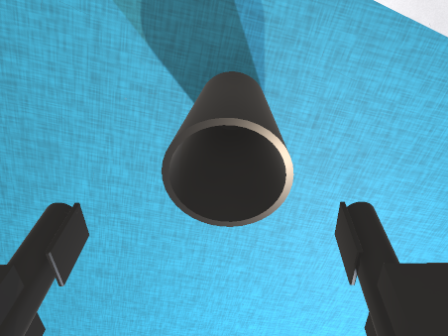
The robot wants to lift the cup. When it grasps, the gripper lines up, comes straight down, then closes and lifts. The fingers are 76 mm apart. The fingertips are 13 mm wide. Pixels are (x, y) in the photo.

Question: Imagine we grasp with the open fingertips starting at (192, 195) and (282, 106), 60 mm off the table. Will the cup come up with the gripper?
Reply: Yes
